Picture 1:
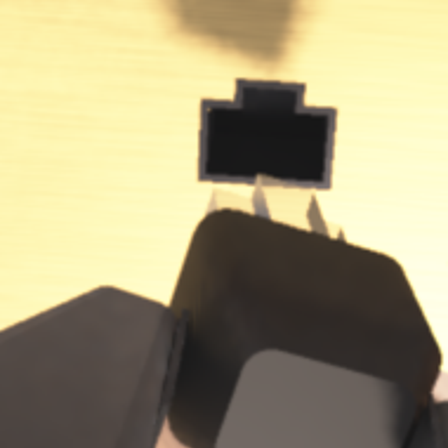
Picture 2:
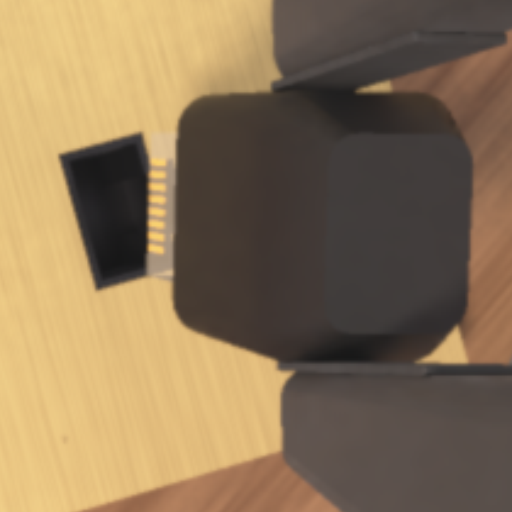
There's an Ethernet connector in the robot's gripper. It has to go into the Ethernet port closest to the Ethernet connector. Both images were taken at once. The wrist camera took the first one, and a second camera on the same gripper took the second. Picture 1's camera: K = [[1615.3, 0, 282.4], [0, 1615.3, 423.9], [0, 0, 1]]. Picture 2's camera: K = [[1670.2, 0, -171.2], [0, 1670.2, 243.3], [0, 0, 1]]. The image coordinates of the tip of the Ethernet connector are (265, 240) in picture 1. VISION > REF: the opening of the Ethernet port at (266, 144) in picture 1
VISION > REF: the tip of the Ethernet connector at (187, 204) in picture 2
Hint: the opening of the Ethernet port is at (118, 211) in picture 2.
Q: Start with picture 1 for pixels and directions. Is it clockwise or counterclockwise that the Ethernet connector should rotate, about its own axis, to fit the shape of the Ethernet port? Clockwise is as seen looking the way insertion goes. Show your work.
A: Across its leading end, its midline runs from (201, 221) to (328, 258)
Matched to the Ethernet port, that would run from (198, 238) to (331, 241)
So it's rolled about 15° clockwise
So: counterclockwise

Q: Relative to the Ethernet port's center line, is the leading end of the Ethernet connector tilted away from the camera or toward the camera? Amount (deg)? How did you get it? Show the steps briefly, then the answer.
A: Leading end at (265, 240)
30 mm back along its center line: (304, 387)
If it were straight, that would be at (254, 384)
The difference has a component of 0.1 px toward the camera
At about 13.02 px/mm, that's 0.1 / 13.02 = 0.0 mm
Its tail end leans asin(0.0 / 30) = 0° that way
So: 0 degrees

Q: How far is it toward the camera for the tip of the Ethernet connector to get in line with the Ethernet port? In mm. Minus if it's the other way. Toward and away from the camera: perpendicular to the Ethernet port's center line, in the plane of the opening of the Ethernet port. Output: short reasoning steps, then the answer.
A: Picture 1: leading end at (265, 240), Ethernet port at (266, 144)
Picture 2: leading end at (187, 204), Ethernet port at (118, 211)
Let g be the gap along the axis, d the offset away from picture 1's camera, and s the offset to the right in picture 1
s ≈ 0.6 mm
In picture 1 it looks 8.1 mm out along the axis: 0.28 g + 0.96 d - 0.01 s = 8.1
In picture 2 it looks 5.5 mm out along the axis: 0.28 g - 0.96 d + 0.04 s = 5.5
Solving: g = 24.3 mm, d = 1.4 mm
So: +1.4

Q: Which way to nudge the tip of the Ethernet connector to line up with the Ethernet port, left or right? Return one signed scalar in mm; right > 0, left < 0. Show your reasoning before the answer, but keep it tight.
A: Leading end at (265, 240), Ethernet port at (266, 144)
Gap along the axis ≈ 23.9 mm
Pushed straight in, it lands at (271, 159)
Its miss has a component of 6.0 px right
Scale that way ≈ 10.05 px/mm
Offset = 6.0 / 10.05 = 0.6 mm
So: -0.6
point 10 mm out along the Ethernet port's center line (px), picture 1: (264, 175)
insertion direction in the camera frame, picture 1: [0.02, -0.44, 0.90]
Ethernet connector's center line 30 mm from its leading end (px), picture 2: (351, 227)
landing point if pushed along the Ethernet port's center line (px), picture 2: (106, 220)

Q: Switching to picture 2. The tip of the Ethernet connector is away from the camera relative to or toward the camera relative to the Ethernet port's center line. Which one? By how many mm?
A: toward, 1.4 mm

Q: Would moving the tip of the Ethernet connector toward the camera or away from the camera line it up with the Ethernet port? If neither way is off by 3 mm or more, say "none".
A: none
